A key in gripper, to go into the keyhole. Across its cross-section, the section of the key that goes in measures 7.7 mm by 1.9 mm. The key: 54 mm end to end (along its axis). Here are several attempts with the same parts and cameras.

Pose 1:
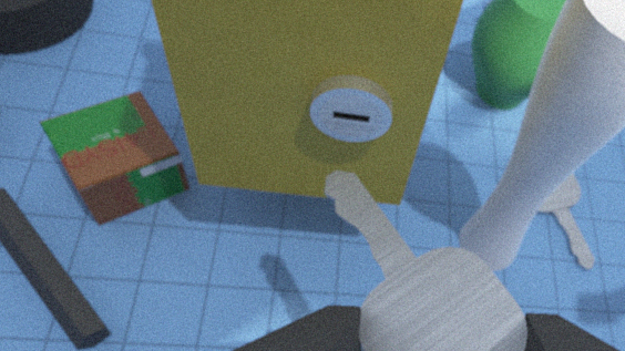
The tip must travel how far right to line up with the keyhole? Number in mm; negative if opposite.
+2.9
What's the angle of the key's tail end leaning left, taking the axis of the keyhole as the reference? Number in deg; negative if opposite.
-33
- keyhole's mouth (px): (351, 116)
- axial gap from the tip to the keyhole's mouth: 15.4 mm

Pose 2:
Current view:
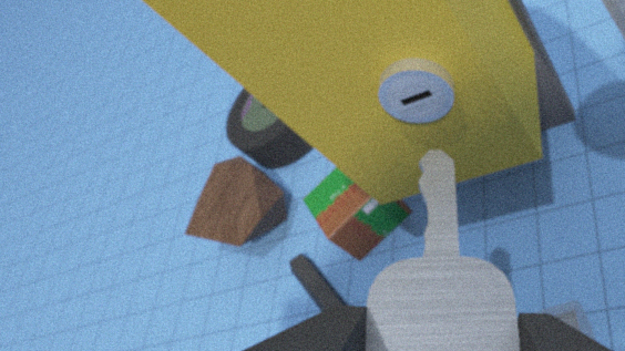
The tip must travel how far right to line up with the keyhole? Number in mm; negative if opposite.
-4.7
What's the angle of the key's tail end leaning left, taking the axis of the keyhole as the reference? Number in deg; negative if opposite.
-3
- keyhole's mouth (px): (416, 97)
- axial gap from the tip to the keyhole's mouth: 17.8 mm

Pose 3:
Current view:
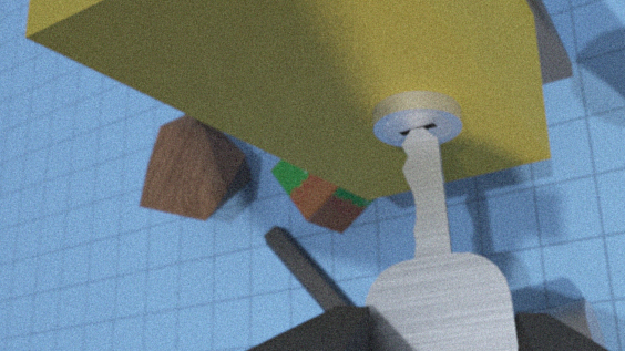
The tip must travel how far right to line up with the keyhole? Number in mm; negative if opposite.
0.0
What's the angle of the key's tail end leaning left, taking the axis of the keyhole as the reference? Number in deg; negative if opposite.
-2
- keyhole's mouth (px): (418, 129)
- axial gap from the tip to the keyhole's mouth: 0.2 mm

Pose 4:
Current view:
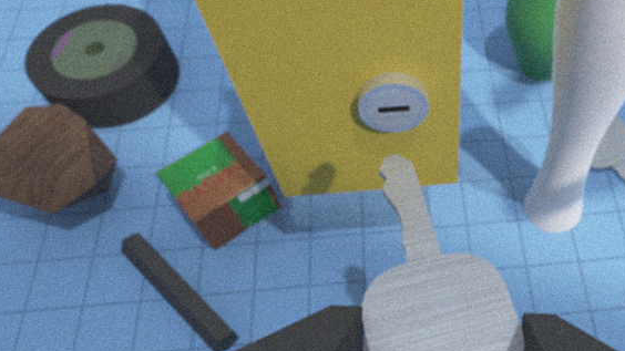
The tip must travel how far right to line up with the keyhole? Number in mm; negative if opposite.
+1.2
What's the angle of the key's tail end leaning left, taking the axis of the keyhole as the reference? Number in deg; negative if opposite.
-10
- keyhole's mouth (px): (393, 109)
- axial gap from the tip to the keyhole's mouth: 23.3 mm

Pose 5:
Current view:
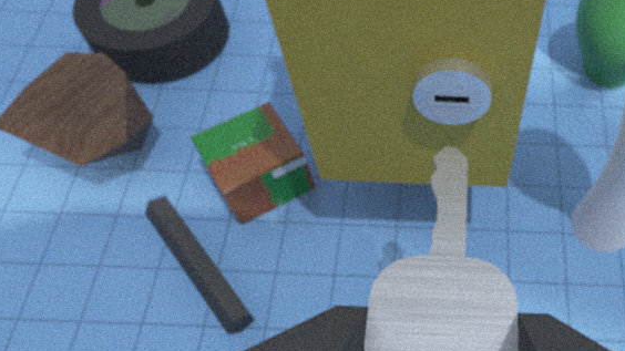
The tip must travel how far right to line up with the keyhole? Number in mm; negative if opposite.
0.0
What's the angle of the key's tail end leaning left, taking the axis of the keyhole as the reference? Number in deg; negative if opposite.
0
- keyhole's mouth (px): (451, 99)
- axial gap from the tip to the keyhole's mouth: 14.2 mm

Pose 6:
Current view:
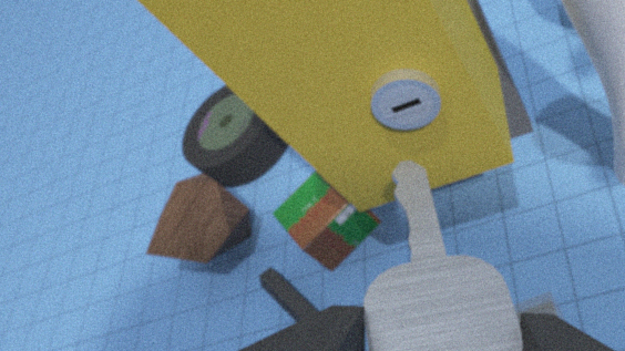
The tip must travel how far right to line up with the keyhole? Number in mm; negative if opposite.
+1.0
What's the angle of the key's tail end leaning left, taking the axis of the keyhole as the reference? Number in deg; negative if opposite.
-7
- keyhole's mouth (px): (406, 105)
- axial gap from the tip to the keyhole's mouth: 25.2 mm
